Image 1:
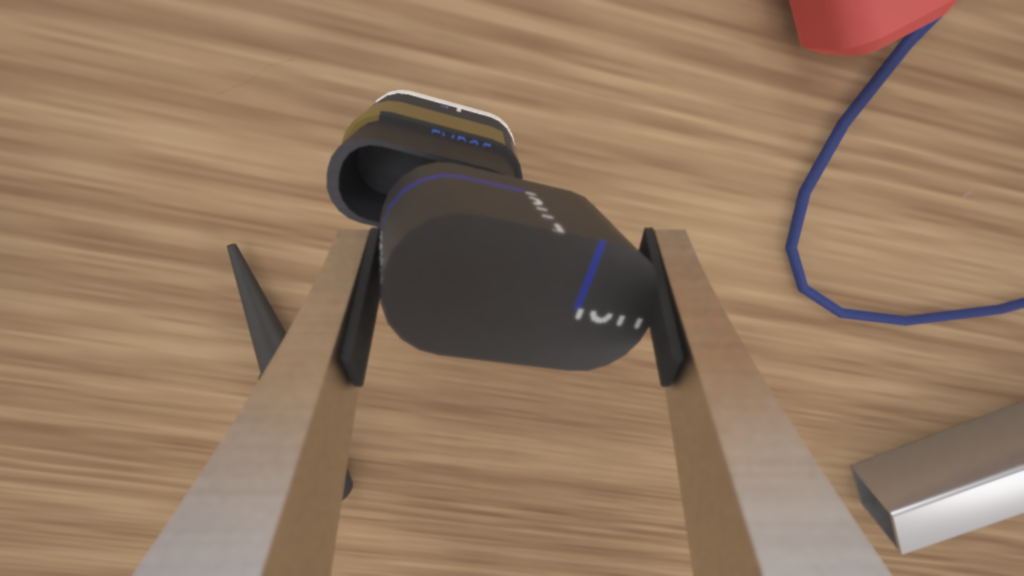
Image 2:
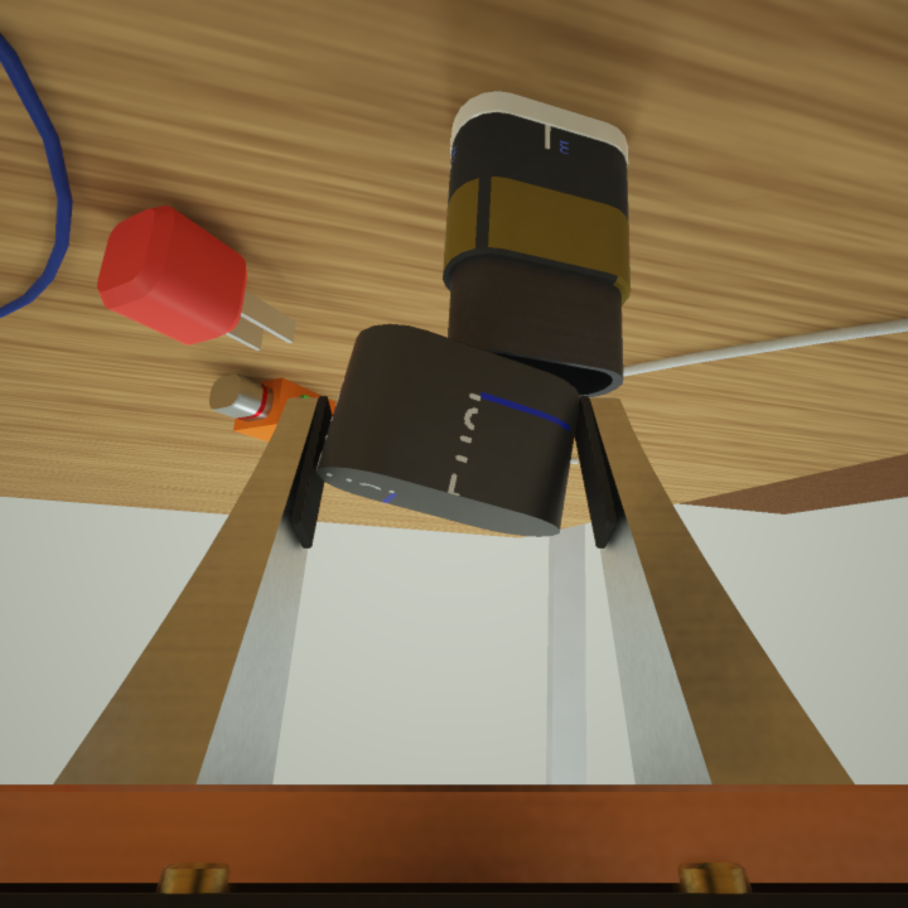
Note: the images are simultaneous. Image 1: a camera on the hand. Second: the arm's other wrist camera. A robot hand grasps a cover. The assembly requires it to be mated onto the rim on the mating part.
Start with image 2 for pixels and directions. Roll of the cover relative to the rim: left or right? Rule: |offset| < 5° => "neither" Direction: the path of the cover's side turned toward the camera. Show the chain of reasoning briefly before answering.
Across its leading end, its midline runs from (356, 338) to (571, 410)
Matched to the rim, that would run from (356, 339) to (572, 409)
So it's rolled about 1° right
So: neither

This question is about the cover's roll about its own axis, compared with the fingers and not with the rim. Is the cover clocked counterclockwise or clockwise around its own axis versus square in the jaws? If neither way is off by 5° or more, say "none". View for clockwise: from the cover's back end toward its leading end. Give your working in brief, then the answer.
Across its leading end, its midline runs from (356, 338) to (571, 410)
Square in the fingers, that would run from (357, 354) to (583, 398)
So it's rolled about 17° clockwise
So: clockwise

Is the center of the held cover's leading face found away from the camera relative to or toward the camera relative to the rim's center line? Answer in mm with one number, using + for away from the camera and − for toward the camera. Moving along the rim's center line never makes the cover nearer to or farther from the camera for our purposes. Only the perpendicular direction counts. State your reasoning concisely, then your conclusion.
Image 2: leading end at (468, 376), rim at (535, 376)
Image 1: leading end at (497, 235), rim at (425, 196)
Let g be the gap along the axis, d the offset away from image 2's camera, and s the offset to the right in image 2
s ≈ -10.0 mm
In image 2 it looks 0.0 mm out along the axis: 0.92 g + 0.39 d + 0.03 s = 0.0
In image 1 it looks 2.2 mm out along the axis: 0.3 g - 0.87 d + 0.39 s = 2.2
Solving: g = 2.9 mm, d = -6.0 mm
So: -6.0

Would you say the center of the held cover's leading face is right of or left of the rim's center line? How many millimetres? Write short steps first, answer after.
Leading end at (468, 376), rim at (535, 376)
Gap along the axis ≈ 2.8 mm
Pushed straight on, it lands at (469, 358)
Its miss has a component of 65.8 px left
Scale that way ≈ 6.58 px/mm
Offset = 65.8 / 6.58 = 10.0 mm
So: left, 10.0 mm

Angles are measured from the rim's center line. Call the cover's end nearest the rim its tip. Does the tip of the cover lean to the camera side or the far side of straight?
It leans to the far side, by 3°.

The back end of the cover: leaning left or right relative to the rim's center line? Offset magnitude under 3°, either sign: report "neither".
left

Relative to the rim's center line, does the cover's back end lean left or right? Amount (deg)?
left, 9°
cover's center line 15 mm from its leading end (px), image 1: (519, 282)
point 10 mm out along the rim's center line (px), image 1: (418, 218)
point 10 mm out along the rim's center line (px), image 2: (533, 437)
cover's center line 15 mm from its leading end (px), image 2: (447, 473)
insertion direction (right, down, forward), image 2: [0.06, -0.97, 0.25]
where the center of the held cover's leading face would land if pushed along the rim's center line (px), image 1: (496, 228)

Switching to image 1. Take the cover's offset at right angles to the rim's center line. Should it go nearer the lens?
Yes
